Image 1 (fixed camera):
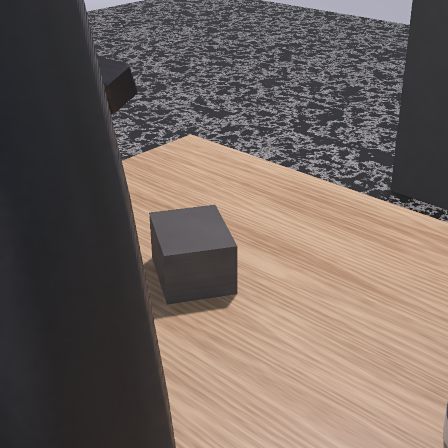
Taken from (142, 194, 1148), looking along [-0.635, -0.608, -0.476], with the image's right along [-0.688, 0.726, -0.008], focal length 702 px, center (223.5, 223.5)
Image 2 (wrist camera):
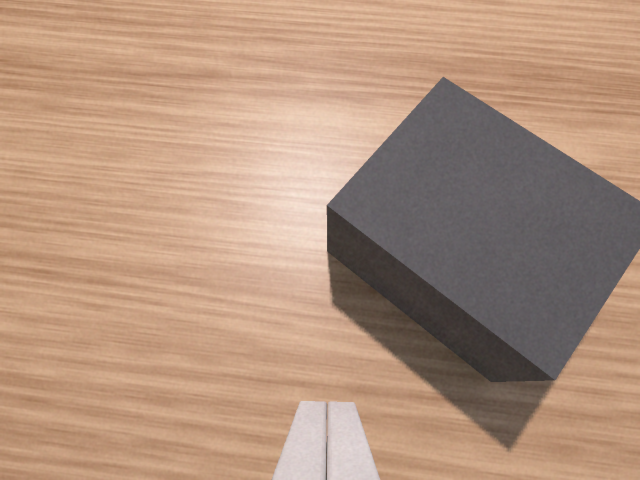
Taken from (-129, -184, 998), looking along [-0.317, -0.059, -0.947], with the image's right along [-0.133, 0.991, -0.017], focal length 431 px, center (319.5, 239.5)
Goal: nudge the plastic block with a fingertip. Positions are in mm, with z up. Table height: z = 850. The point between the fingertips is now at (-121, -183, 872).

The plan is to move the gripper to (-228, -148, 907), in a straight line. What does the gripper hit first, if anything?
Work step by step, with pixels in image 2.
Path of the gripper's tip: (327, 417) to (511, 16)
Height above the table: 22 mm to 57 mm
After 37 mm, a finger hits the plastic block at (412, 276).
Answer: The plastic block

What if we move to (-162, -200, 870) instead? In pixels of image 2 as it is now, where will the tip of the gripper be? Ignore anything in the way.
(291, 264)

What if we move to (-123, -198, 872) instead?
(275, 400)

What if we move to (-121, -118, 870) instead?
(571, 452)

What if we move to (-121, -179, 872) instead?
(341, 419)

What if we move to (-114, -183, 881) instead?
(323, 449)
